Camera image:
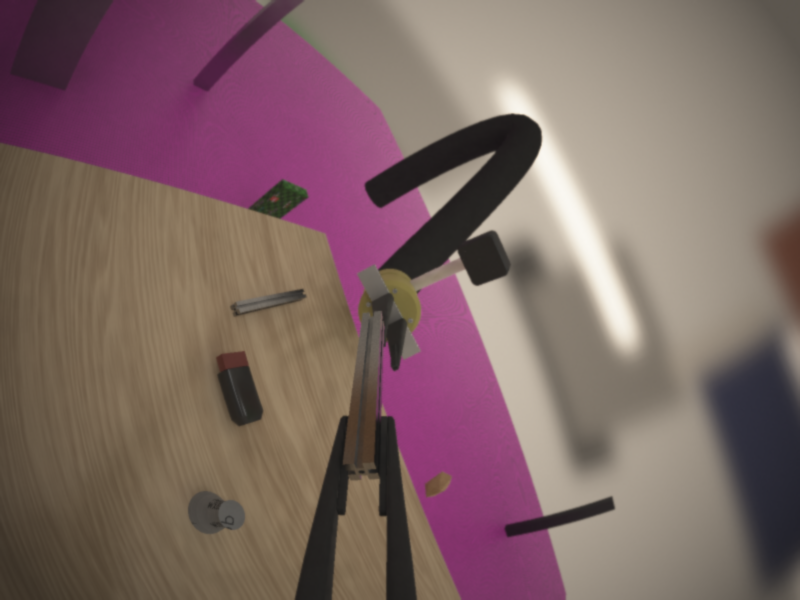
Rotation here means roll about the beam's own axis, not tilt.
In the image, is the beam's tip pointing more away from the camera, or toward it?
away

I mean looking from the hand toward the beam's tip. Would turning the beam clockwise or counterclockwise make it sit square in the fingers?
clockwise

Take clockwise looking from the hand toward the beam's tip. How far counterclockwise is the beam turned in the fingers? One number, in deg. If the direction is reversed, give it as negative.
9

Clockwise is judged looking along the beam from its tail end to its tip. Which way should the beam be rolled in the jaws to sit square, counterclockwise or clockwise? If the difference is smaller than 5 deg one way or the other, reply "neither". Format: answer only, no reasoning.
clockwise
